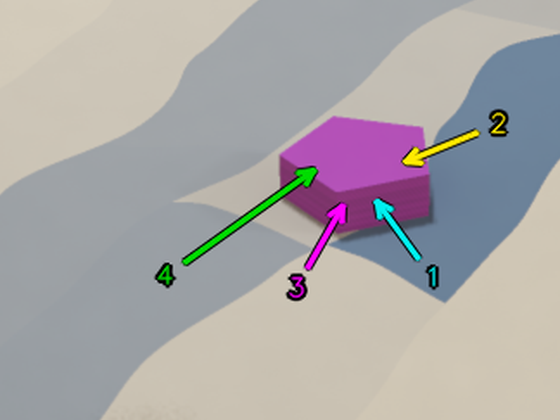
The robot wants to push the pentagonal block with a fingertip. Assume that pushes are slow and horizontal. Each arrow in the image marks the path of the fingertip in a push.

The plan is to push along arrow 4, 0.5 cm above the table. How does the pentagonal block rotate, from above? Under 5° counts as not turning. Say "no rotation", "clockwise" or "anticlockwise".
clockwise
